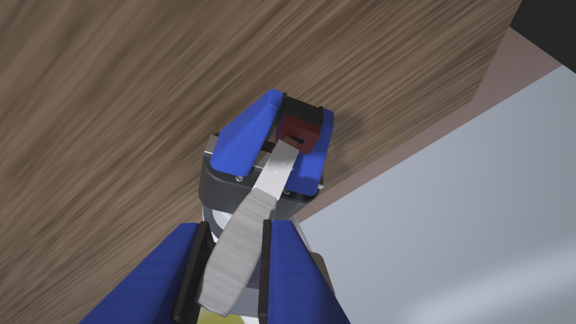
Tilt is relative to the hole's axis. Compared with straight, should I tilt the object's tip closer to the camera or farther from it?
Closer to the camera.
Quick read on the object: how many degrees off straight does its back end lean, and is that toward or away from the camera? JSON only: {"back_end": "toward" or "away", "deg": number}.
{"back_end": "toward", "deg": 4}
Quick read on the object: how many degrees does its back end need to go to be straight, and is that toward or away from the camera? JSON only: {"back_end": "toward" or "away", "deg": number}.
{"back_end": "away", "deg": 4}
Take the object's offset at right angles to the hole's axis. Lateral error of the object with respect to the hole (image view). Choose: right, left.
Left
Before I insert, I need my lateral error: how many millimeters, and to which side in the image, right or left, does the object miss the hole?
3 mm, left
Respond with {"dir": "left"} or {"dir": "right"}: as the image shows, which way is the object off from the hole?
{"dir": "left"}
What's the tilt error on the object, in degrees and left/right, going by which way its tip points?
14° right
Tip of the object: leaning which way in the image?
Right
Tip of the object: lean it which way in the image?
Left
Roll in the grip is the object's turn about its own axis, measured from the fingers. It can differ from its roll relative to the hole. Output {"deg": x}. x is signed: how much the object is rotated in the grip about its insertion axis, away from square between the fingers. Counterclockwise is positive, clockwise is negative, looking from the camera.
{"deg": -24}
